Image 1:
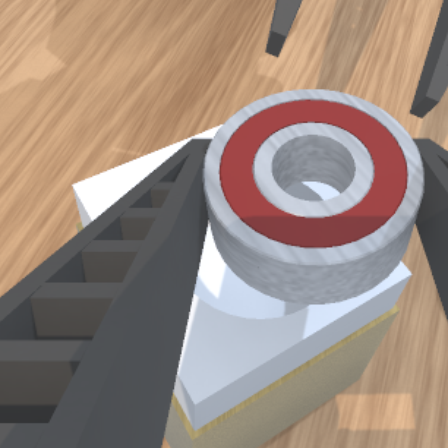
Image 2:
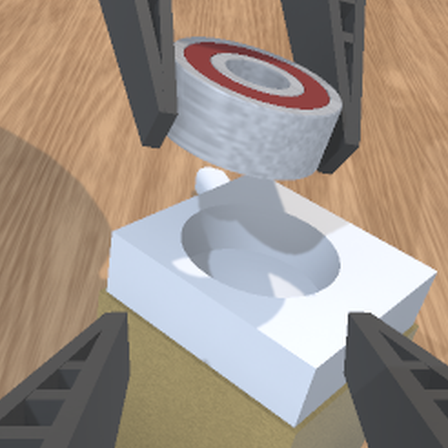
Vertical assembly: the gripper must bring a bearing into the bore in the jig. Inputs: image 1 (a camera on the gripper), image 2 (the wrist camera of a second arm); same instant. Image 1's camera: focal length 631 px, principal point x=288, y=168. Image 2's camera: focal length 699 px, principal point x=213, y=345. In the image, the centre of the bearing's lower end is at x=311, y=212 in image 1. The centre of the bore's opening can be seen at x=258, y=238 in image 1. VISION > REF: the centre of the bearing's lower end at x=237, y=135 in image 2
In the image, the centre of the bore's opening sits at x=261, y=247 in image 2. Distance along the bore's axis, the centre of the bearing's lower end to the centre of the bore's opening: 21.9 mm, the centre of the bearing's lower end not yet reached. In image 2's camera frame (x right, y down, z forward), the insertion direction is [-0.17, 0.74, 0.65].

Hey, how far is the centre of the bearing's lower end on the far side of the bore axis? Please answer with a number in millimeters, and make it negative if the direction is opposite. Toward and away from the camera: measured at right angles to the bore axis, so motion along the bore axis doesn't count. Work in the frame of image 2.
+4
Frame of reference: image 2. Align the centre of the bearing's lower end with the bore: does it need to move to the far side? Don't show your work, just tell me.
No
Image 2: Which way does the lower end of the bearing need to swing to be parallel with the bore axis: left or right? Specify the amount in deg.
Right, 6 degrees
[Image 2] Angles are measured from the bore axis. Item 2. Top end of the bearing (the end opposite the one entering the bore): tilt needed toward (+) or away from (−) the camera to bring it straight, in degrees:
3°
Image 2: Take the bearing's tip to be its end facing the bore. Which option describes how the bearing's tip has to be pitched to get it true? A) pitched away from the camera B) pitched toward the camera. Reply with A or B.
A
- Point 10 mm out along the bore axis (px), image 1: x=262, y=211
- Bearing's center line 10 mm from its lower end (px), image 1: x=312, y=177
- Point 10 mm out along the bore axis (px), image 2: x=271, y=207
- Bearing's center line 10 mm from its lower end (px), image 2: x=253, y=87
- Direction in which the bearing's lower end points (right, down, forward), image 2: [-0.28, 0.74, 0.61]
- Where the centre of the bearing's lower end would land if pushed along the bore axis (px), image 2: x=218, y=227
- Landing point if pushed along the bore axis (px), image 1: x=295, y=272
